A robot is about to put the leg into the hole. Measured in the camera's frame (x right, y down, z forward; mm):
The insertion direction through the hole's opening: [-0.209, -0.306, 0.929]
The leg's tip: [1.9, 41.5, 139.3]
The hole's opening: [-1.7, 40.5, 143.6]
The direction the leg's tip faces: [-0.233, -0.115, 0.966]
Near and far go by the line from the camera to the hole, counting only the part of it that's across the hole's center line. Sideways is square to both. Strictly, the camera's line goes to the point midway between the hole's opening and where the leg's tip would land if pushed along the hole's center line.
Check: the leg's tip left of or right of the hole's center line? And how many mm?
right, 2.6 mm
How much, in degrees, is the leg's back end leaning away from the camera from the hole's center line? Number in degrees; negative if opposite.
-10
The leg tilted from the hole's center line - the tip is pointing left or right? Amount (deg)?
left, 5°
